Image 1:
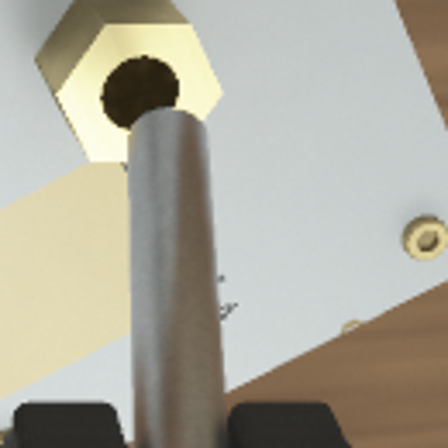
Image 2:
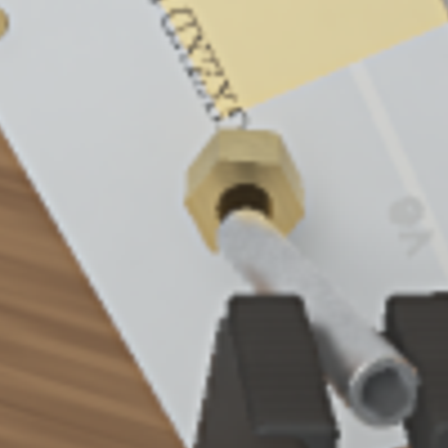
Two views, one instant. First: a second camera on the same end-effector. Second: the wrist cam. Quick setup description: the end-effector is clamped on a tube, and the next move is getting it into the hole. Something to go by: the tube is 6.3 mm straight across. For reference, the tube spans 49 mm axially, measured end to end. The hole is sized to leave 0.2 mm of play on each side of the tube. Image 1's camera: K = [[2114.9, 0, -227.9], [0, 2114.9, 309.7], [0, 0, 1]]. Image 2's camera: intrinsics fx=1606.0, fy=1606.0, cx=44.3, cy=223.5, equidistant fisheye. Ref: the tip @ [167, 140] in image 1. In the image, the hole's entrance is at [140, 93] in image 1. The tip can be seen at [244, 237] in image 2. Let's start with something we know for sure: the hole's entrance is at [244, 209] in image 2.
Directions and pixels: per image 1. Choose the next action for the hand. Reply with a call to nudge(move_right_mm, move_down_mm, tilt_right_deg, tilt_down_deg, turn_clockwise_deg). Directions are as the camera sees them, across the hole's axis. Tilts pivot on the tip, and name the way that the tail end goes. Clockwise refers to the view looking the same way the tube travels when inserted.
nudge(-0.1, -0.8, 13, -13, 0)
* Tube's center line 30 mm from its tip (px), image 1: [178, 397]
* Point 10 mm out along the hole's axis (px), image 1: [173, 139]
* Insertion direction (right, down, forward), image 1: [-0.11, -0.45, 0.89]
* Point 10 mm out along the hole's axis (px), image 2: [245, 251]
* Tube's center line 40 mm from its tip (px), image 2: [353, 357]
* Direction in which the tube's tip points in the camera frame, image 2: [-0.12, -0.25, 0.96]
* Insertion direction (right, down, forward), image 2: [0.11, -0.47, 0.88]
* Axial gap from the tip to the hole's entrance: 8.2 mm
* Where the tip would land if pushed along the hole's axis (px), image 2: [244, 202]
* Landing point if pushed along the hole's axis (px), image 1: [140, 103]
